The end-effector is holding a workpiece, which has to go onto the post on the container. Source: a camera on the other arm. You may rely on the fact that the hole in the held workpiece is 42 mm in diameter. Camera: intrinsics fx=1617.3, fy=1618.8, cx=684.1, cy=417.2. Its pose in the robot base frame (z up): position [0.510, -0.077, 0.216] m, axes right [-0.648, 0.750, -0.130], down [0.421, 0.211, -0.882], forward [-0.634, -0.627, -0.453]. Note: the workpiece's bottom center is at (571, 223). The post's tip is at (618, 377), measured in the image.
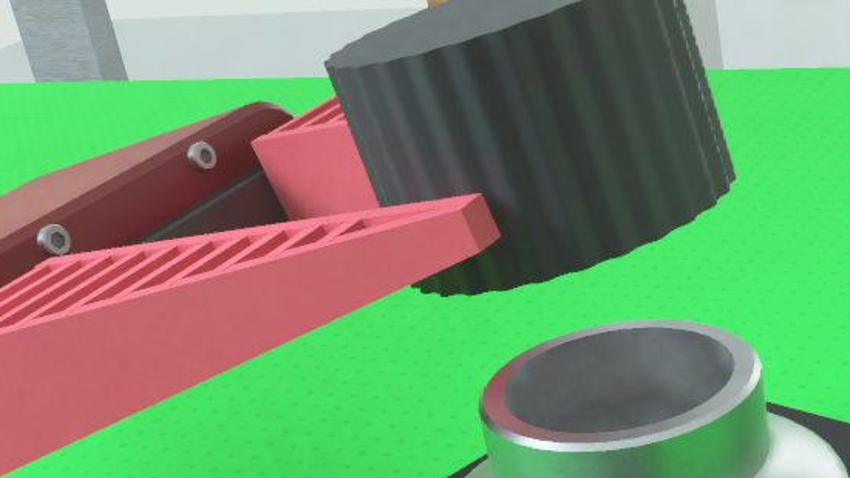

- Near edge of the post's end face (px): (629, 438)
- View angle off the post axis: 65°

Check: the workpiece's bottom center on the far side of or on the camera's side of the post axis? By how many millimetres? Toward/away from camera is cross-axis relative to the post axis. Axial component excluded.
Far side, 0.8 mm

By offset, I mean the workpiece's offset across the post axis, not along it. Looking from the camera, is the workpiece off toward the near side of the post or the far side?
Far side
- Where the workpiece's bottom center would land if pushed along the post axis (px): (597, 378)

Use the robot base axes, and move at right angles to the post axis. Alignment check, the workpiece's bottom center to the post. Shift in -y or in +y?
+y

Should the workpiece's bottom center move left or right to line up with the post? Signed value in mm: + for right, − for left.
2.9

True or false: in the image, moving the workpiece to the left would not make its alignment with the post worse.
False

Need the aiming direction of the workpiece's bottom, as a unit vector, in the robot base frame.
[-0.06, 0.16, -0.98]

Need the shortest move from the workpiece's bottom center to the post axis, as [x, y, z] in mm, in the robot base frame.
[-1.6, 2.5, 0.0]
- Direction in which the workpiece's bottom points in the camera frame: [0.29, 0.88, 0.38]
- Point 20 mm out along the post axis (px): (596, 246)
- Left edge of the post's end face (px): (482, 399)

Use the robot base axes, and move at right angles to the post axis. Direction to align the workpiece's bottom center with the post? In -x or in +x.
-x

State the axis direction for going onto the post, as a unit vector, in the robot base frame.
[0.00, 0.00, -1.00]

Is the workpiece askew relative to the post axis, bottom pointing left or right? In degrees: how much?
Right, 9°

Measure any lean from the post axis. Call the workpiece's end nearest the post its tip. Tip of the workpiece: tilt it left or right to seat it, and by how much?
Left by 9°

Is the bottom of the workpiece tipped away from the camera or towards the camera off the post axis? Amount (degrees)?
Towards, 5°

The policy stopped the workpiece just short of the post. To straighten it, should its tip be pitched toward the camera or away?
Its tip should be pitched away from the camera.
